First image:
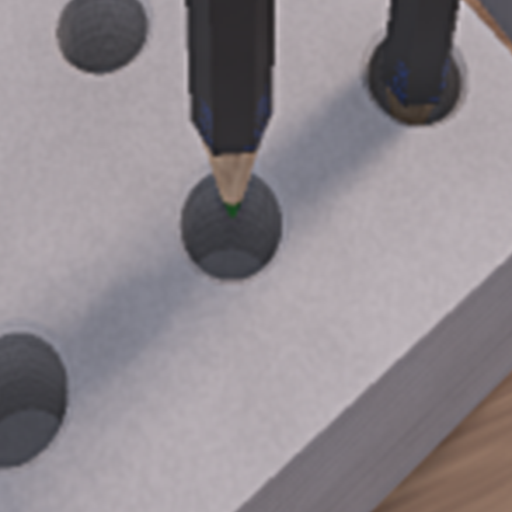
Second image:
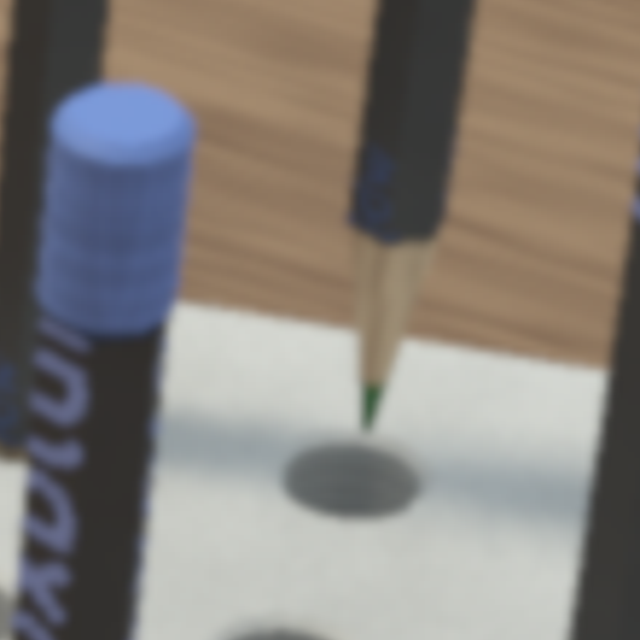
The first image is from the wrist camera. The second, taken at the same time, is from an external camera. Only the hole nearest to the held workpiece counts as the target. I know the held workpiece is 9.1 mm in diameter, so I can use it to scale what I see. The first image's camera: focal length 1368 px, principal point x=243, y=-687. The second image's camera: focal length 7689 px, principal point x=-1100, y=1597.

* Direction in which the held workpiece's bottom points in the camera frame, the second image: [0.01, 0.73, 0.68]
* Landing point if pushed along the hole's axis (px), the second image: x=362, y=468
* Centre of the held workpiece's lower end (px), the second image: x=367, y=428
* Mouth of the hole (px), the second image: x=351, y=473
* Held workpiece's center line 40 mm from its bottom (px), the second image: x=422, y=31
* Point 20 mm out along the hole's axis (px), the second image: x=376, y=279
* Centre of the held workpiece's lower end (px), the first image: x=232, y=214
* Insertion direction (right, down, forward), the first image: [-0.01, 0.85, 0.53]
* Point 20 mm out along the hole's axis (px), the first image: x=233, y=131
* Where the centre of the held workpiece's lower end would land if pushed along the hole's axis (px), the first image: x=232, y=231
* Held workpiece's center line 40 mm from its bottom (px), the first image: x=230, y=19
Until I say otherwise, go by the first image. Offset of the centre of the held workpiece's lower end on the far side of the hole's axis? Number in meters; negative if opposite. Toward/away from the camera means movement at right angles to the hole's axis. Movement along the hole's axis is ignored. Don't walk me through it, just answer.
-0.001
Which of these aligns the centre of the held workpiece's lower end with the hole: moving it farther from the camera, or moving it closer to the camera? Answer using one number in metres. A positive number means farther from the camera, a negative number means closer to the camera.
0.001
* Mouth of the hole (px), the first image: x=231, y=219
